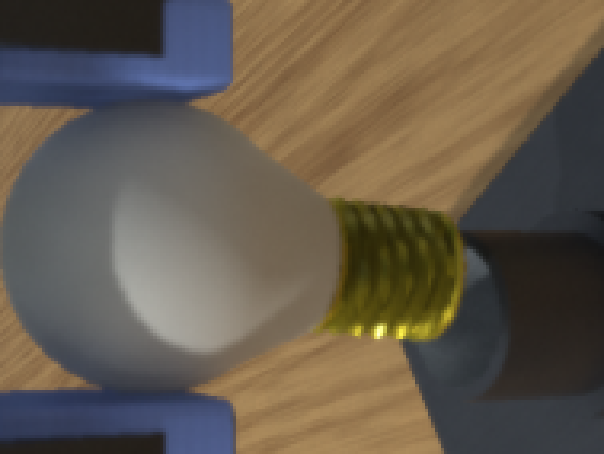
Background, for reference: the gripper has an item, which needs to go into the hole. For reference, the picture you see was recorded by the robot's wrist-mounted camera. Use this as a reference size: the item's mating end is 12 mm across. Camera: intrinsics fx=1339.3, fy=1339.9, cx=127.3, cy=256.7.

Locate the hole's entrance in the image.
(454, 316)
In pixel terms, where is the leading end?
(432, 275)
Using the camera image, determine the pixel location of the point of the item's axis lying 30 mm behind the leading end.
(108, 243)
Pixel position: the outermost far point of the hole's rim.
(413, 315)
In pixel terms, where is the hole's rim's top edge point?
(453, 245)
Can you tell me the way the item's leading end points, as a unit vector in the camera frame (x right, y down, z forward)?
[0.95, 0.09, 0.29]
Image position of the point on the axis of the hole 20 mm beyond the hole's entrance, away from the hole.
(259, 320)
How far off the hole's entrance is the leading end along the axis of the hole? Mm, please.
3.5 mm
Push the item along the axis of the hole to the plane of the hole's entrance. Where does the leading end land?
(465, 275)
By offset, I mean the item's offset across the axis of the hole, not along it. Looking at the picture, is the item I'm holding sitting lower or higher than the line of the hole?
higher
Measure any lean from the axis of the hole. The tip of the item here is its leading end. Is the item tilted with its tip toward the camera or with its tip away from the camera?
It's tilted 6° with its tip toward the camera.
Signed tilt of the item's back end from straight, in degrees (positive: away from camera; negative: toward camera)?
+6°
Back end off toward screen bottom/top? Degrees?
Toward screen top, 5°
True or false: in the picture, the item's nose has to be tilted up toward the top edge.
True
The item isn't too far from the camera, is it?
No, it isn't.
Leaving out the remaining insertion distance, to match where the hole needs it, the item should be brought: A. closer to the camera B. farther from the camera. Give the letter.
B
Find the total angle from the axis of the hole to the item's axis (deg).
8°
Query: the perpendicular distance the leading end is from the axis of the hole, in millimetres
4.1 mm
